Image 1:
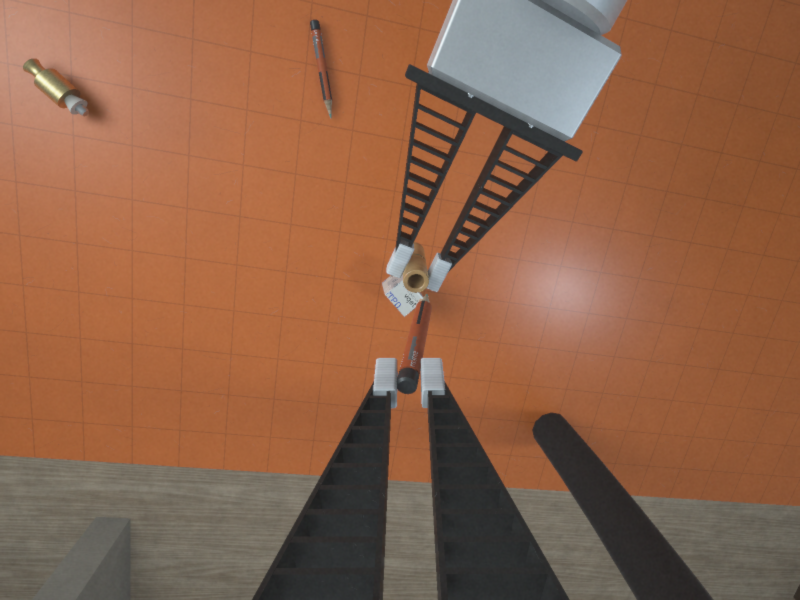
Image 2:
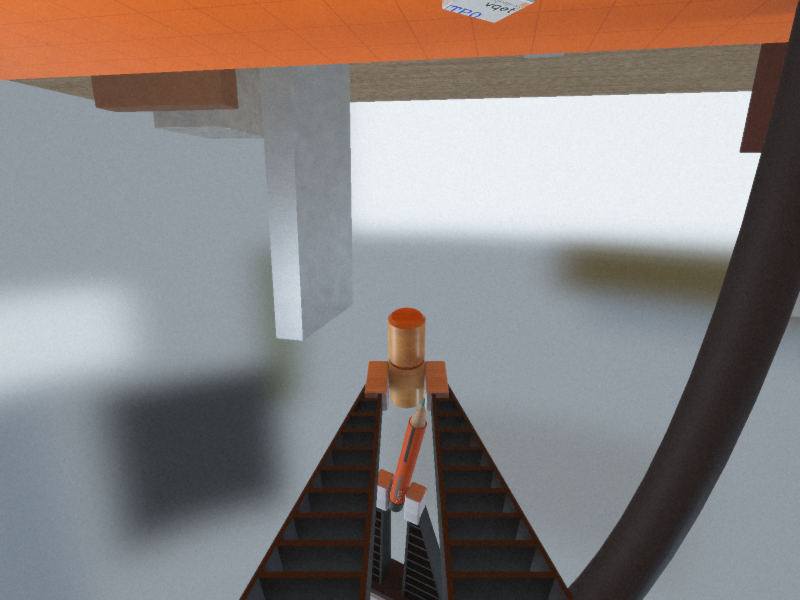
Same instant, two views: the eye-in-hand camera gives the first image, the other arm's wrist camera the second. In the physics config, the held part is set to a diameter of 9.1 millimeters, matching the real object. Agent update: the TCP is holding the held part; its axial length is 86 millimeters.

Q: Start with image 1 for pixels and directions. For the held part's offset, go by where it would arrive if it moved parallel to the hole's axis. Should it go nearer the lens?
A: Yes
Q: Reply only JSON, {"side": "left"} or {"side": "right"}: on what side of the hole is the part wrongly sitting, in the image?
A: {"side": "right"}
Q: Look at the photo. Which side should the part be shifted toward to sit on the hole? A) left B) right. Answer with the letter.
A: A
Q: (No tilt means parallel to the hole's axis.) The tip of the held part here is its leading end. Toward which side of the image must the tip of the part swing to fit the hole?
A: Left
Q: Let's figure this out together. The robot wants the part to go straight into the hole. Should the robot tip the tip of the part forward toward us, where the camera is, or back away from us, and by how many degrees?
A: Forward toward us, 4 degrees.
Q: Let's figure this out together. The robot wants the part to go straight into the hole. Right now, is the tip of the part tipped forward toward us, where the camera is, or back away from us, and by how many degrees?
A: Back away from us, 4 degrees.
